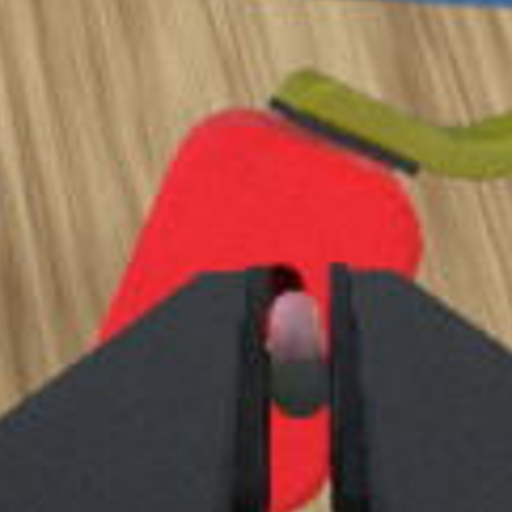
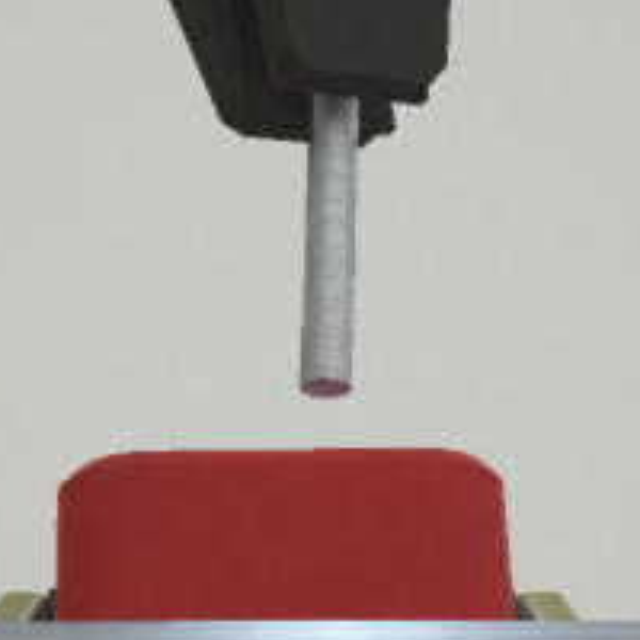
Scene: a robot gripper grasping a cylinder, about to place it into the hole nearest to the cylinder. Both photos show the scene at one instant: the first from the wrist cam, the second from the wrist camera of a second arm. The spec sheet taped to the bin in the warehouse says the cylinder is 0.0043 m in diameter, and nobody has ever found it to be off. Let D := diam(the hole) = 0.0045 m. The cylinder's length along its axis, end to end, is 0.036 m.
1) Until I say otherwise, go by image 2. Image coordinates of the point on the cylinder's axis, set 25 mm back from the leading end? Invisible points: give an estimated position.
(333, 125)
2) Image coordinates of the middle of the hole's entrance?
(330, 488)
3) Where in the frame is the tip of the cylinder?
(325, 388)
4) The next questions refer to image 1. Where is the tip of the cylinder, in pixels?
(294, 316)
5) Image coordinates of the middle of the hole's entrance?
(280, 289)
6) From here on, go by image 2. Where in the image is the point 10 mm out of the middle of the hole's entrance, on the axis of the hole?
(325, 372)
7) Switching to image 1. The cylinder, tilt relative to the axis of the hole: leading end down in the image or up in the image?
Down
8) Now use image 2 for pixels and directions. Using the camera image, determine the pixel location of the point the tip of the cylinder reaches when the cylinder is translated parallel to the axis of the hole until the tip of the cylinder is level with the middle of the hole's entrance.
(329, 482)
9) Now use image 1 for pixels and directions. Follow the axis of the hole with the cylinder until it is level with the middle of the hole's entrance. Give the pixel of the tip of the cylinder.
(294, 297)
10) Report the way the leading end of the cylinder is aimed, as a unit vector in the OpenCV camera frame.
[-0.02, 0.01, 1.00]
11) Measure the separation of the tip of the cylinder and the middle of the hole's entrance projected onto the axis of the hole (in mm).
8.0 mm
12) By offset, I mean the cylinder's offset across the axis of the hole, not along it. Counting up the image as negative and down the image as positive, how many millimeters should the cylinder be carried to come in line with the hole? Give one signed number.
-0.8 mm
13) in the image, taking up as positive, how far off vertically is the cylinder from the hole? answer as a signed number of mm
-0.8 mm
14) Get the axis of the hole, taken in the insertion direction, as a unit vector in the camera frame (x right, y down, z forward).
[-0.01, -0.07, 1.00]
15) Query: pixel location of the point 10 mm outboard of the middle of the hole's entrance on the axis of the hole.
(280, 312)
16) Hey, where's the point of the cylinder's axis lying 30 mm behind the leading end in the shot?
(299, 374)
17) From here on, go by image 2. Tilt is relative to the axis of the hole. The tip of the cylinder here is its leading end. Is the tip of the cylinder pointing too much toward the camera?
Yes
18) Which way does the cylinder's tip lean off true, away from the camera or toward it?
Toward
